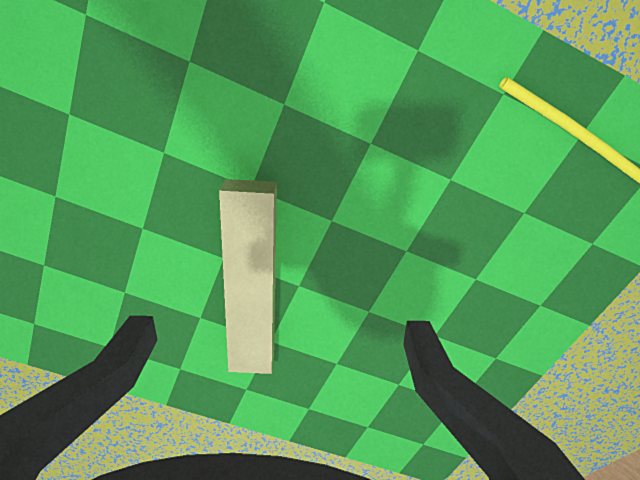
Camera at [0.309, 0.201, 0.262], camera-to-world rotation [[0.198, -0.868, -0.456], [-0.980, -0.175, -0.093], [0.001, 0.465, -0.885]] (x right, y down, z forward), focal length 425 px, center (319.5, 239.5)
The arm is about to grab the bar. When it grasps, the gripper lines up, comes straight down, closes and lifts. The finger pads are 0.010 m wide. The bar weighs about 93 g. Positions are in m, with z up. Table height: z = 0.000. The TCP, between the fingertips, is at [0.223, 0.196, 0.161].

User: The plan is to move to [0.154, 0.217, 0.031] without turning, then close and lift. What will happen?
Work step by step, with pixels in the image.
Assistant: Open fingertips: [188, 274] and [306, 277]
Their height above the table: 0.031 m
Way in: clear.
Between the pads: nothing. They close 0.010 m short of it.
Answer: The fingers miss it, and close on air.

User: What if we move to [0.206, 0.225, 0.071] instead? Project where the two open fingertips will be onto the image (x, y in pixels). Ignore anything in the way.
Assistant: [156, 229] and [307, 232]

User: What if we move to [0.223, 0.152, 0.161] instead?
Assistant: [296, 350] and [537, 354]

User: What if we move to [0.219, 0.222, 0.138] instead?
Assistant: [100, 285] and [318, 289]

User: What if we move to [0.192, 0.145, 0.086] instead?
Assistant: [307, 294] and [457, 297]
